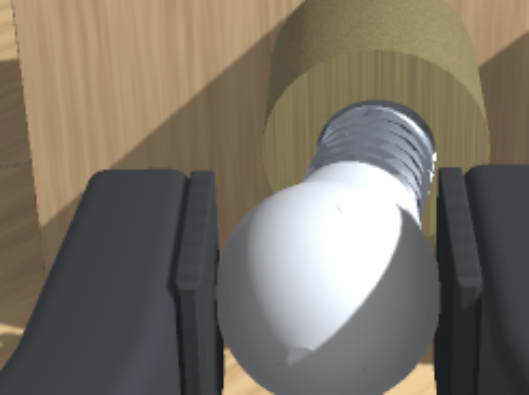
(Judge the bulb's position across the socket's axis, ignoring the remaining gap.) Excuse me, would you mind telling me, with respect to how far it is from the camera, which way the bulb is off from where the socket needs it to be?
Too near the camera
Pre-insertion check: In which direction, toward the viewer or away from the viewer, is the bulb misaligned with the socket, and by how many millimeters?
Toward the viewer, 2.8 mm
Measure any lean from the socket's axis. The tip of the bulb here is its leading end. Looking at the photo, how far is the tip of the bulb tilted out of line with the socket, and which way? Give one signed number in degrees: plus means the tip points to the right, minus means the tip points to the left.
11.2°
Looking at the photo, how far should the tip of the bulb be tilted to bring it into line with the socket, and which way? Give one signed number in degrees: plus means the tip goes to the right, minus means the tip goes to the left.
-11.2°
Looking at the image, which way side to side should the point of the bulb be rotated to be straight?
Left
